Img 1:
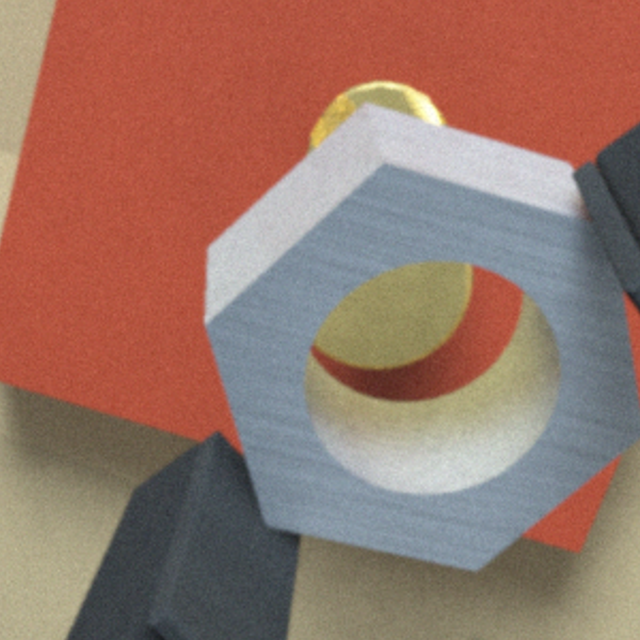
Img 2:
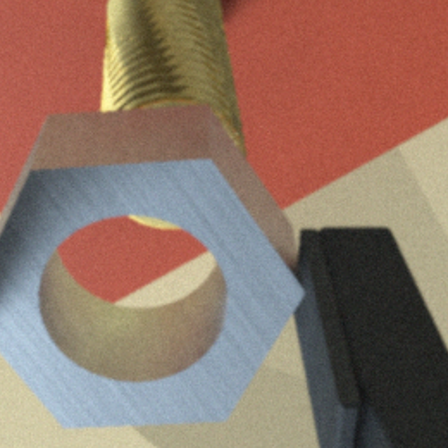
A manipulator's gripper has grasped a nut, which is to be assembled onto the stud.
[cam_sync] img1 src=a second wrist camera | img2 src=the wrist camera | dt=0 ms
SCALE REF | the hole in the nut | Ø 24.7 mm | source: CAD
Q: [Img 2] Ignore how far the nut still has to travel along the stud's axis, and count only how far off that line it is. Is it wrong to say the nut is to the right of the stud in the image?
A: Yes
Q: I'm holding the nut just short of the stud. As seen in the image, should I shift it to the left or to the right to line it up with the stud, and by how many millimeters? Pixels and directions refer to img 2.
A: To the right, 5.5 mm
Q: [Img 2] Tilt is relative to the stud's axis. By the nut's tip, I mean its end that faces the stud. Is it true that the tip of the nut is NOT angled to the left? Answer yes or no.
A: yes
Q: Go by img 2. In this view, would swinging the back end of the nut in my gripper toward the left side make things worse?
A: Yes
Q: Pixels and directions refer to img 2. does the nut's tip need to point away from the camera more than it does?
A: no
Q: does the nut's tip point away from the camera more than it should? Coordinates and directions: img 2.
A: yes
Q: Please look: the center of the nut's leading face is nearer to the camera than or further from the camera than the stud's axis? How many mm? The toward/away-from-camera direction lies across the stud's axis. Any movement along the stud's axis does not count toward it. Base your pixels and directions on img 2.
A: 0.4 mm further
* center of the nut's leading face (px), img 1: (410, 300)
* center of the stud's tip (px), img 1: (376, 281)
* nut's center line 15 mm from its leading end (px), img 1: (427, 358)
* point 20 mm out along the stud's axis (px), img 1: (373, 339)
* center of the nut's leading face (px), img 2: (138, 233)
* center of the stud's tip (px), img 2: (172, 169)
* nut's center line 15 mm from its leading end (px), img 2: (134, 282)
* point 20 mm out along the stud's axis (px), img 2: (176, 237)
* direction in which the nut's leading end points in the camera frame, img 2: [0.04, -0.43, 0.90]
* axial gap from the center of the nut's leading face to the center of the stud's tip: 18.2 mm
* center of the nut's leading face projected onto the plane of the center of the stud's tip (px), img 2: (138, 172)
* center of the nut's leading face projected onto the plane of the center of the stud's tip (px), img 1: (409, 251)
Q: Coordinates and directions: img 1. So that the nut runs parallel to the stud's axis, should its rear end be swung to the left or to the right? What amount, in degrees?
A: 6.0° left
